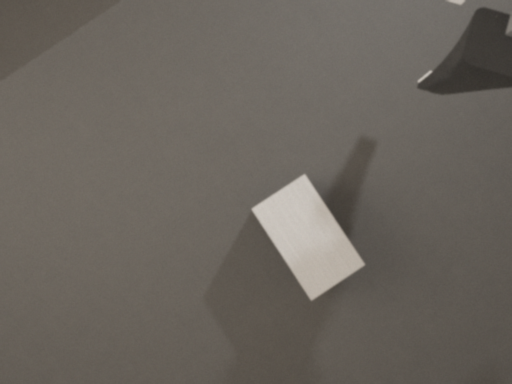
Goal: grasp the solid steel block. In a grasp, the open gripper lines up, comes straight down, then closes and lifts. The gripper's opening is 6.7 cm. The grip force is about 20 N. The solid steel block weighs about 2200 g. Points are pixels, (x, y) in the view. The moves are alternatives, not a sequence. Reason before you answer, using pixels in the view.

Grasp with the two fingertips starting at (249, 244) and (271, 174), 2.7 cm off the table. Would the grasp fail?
Way in: clear.
The fingers overlap it by 3.5 cm from their tips.
They meet a corner or a slope.
That's too steep for friction to hold.
Answer: Yes

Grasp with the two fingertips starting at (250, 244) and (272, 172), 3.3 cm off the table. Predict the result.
Way in: clear.
The fingers overlap it by 2.9 cm from their tips.
They meet a corner or a slope.
That's too steep for friction to hold.
Answer: It slips out as the fingers close.
